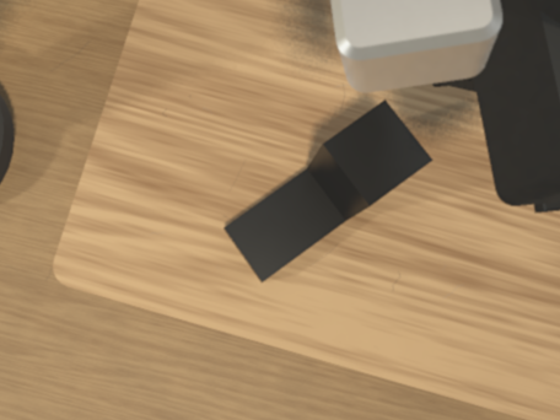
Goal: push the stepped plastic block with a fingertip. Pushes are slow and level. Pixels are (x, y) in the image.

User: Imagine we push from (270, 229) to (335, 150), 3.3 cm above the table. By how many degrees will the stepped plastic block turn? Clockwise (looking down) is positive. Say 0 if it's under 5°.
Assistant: 29
